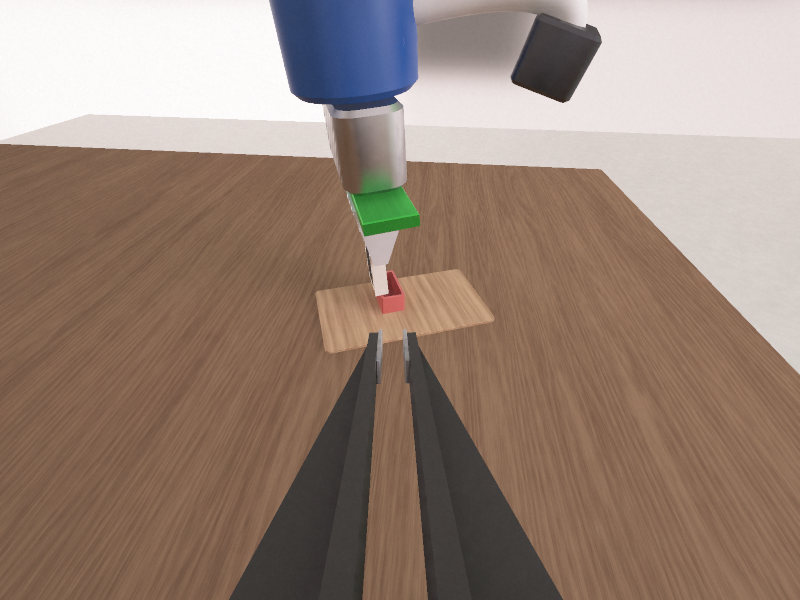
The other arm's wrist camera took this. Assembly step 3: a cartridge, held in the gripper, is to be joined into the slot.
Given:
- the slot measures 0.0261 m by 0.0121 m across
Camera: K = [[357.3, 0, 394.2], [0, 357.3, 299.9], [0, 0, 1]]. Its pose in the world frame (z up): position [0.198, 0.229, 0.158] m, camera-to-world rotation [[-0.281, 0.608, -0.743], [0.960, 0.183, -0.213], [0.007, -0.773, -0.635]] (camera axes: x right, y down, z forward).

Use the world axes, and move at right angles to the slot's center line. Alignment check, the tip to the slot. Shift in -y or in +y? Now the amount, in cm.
+y, 0.5 cm
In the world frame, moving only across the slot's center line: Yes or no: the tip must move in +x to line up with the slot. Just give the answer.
No
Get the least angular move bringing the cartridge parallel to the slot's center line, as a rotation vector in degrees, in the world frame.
[-4, -3, 0]
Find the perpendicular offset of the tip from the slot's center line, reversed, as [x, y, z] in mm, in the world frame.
[-3.7, 5.2, 0.0]
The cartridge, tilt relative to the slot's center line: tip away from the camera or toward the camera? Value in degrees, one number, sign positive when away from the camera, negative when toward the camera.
1.8
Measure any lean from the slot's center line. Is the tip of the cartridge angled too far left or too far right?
Too far right
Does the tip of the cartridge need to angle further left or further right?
Further left
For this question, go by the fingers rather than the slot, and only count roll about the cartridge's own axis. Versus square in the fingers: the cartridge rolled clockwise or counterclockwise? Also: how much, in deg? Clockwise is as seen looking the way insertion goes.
0.0 degrees
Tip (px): x=378, y=284
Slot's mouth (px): x=387, y=283
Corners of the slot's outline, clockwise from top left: x=374, y=274, x=391, y=271, x=402, y=294, x=383, y=297
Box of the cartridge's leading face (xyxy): [370, 274, 387, 296]
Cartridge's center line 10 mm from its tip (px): x=377, y=272
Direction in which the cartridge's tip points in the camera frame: [0.07, 0.75, 0.66]
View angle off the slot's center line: 53.2 degrees
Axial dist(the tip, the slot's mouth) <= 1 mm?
Yes
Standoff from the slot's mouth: 0.1 cm
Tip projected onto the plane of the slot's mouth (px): x=378, y=285
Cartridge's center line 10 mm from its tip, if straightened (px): x=378, y=272
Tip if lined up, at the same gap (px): x=387, y=283
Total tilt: 4.9 degrees
